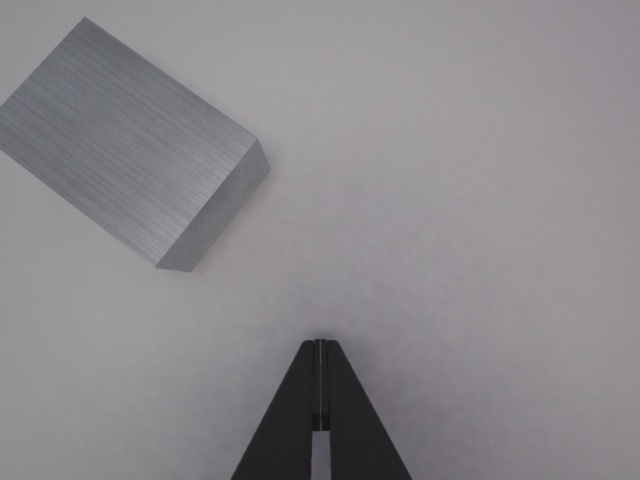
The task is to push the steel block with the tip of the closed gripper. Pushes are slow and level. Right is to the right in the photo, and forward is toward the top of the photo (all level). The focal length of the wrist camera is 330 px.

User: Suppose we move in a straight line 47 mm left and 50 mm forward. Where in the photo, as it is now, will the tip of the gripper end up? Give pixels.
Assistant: (188, 200)

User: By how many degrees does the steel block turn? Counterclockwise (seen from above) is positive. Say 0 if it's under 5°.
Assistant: 0
